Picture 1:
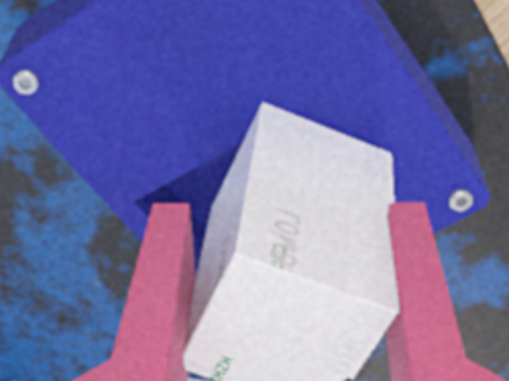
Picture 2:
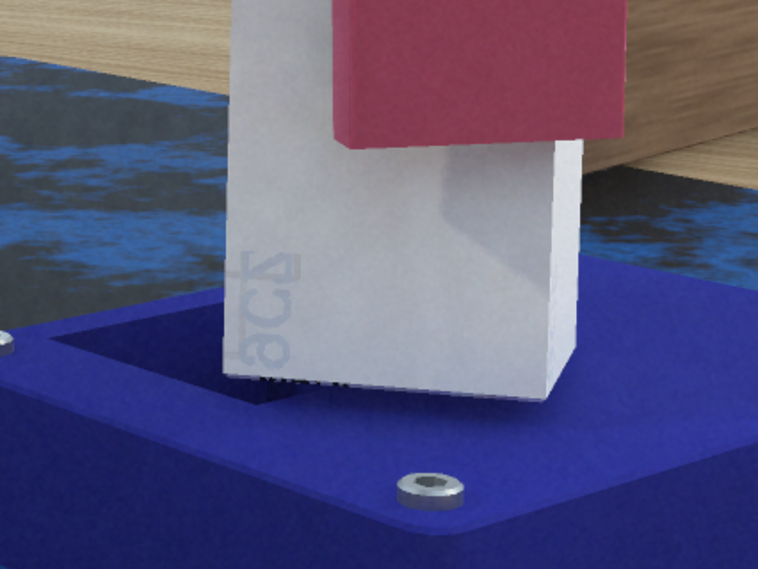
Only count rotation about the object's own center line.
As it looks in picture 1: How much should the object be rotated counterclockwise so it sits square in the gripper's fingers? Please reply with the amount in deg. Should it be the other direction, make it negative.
23
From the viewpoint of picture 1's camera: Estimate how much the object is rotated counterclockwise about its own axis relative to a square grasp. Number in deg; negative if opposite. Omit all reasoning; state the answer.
-23
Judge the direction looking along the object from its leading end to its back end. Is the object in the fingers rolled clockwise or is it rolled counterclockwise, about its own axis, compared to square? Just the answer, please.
Counterclockwise
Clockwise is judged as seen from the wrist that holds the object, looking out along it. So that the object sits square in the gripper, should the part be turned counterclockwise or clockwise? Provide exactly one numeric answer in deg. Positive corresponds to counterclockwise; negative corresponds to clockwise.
23
